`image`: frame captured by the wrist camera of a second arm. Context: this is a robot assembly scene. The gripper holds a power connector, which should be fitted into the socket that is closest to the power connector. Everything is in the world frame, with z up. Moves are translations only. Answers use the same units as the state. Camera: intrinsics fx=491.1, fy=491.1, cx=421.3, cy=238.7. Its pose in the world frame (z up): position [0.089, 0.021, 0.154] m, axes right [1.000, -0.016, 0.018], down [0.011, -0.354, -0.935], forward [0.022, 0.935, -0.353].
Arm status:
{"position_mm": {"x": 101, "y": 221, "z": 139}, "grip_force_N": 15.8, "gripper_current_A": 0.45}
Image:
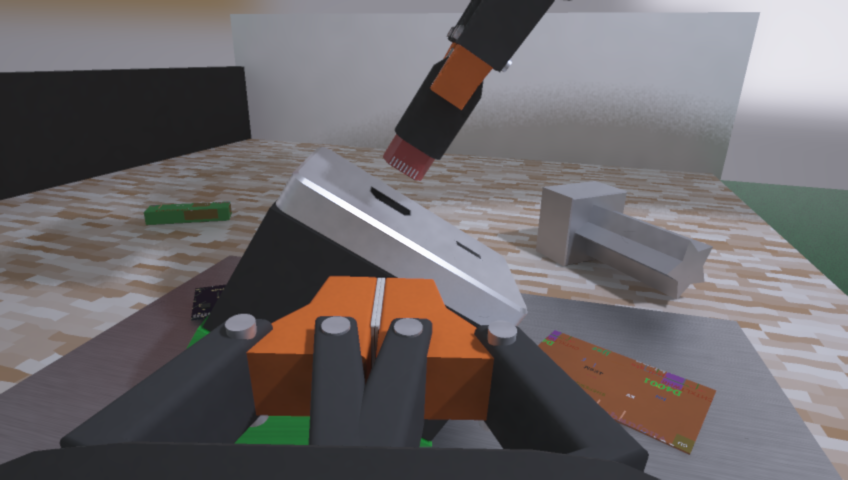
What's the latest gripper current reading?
0.45 A
